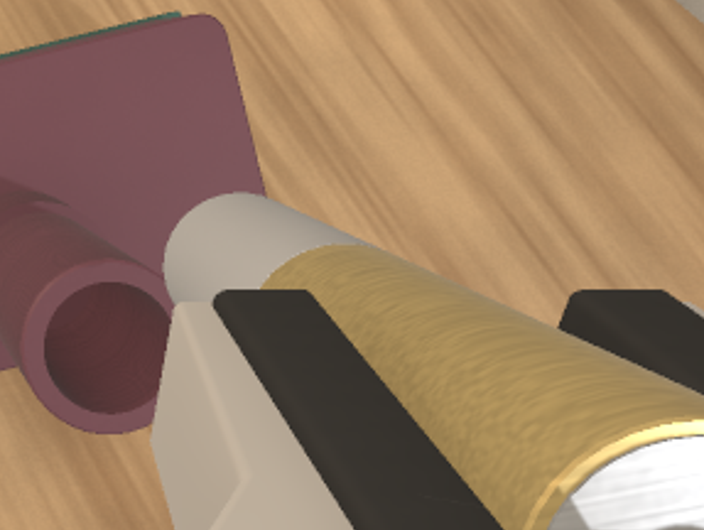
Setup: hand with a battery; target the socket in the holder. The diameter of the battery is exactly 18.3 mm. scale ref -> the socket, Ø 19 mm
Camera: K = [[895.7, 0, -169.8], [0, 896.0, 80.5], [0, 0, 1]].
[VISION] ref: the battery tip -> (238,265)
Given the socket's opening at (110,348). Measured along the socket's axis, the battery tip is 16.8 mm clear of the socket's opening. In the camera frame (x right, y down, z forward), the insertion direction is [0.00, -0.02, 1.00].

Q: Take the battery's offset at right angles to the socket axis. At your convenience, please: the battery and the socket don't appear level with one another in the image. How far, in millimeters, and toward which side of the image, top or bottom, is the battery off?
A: Toward the top, 15 mm

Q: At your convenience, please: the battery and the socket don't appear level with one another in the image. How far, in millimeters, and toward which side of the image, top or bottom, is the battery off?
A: Toward the top, 15 mm

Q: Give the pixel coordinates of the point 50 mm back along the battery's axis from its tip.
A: (510,456)

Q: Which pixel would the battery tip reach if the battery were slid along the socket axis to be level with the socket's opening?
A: (184,239)

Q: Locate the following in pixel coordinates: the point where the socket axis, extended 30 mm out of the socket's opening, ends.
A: (196,434)

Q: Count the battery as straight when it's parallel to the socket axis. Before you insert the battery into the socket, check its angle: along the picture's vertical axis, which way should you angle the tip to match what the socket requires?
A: Down

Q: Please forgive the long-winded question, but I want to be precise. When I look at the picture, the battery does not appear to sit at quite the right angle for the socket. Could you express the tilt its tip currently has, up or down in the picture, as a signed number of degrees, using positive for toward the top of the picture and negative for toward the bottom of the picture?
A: +2°

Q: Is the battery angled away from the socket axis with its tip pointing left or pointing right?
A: right

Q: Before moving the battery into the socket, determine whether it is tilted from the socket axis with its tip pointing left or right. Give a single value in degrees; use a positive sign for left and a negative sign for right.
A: -5

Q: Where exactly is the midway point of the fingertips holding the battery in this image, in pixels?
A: (411,376)

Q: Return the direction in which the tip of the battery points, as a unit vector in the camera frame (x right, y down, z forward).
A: [0.08, -0.05, 0.99]

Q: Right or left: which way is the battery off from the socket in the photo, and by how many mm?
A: Right, 11 mm
